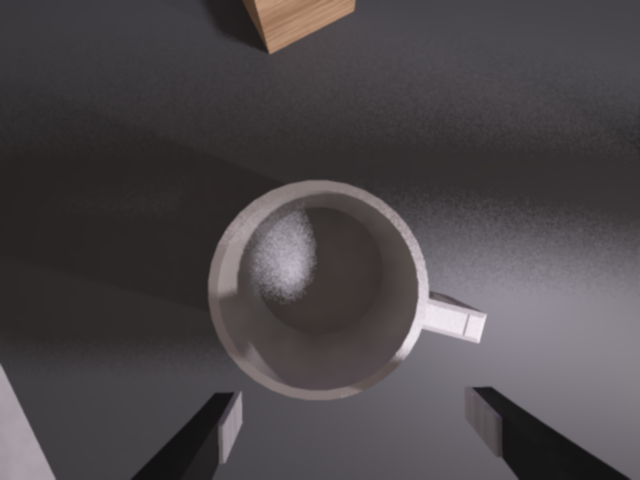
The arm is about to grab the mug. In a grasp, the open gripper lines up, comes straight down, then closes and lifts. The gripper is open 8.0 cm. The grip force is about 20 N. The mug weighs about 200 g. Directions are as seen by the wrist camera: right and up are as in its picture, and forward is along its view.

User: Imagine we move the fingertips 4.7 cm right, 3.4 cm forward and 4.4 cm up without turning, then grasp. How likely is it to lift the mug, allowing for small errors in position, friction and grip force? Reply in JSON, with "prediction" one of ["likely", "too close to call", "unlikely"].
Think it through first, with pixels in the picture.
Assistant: Open fingertips: (362, 275) and (539, 271)
Their height above the table: 4.4 cm
Way in: clear.
The fingers overlap it by 3.6 cm from their tips.
Width at the pads: 0.4 cm
Once gripped, the pads press on it head-on.
Weight: about 200 g
Center of mass: (331, 279), 3.2 cm horizontally from the middle of where it's gripped
The pads can hold that.
Answer: {"prediction": "likely"}
